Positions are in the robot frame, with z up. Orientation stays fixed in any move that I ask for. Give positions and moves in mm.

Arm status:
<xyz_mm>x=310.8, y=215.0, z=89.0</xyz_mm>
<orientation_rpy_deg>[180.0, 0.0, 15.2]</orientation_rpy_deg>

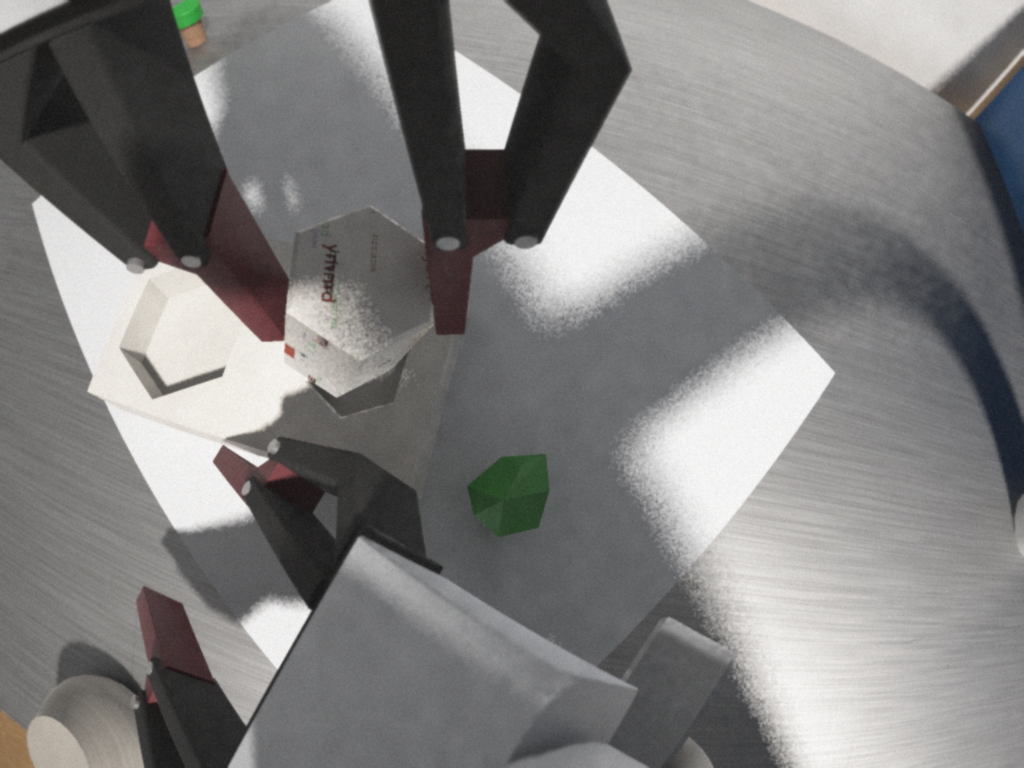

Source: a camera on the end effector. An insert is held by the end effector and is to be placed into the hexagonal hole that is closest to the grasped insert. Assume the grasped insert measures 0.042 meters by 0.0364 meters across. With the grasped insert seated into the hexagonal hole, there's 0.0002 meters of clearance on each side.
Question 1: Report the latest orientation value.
[180.0, 0.0, 15.2]
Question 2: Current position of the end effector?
x=310.8, y=215.0, z=89.0
